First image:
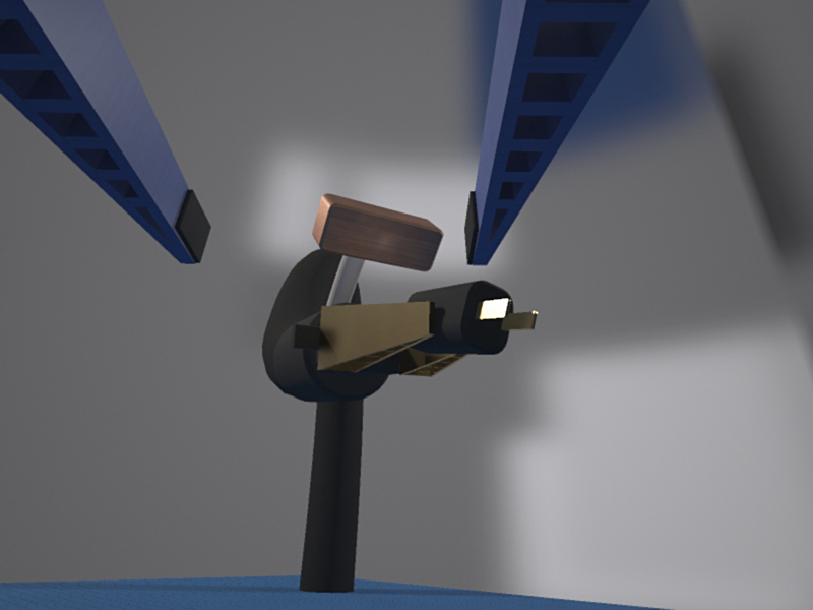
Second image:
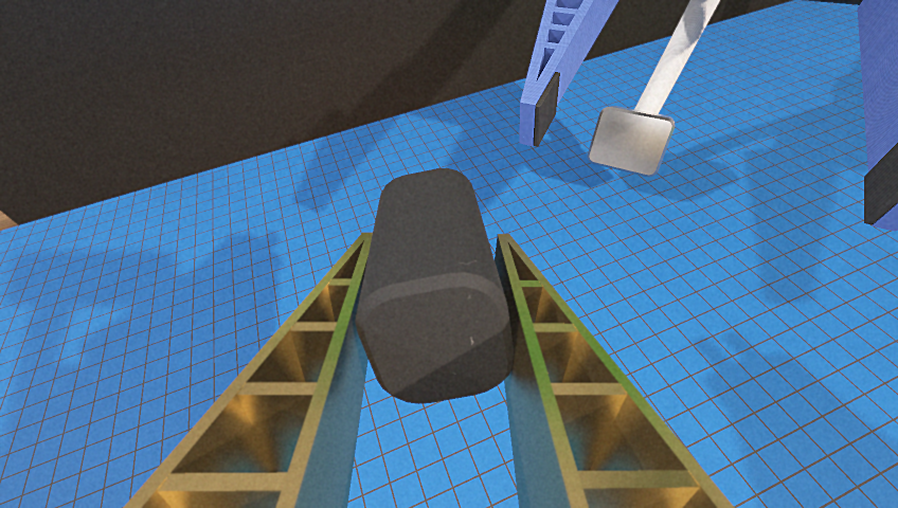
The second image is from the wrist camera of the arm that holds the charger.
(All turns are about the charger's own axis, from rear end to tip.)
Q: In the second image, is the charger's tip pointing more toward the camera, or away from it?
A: away
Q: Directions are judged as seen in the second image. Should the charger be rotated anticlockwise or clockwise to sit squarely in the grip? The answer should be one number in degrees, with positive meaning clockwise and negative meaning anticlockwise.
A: +12
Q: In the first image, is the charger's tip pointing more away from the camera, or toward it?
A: toward
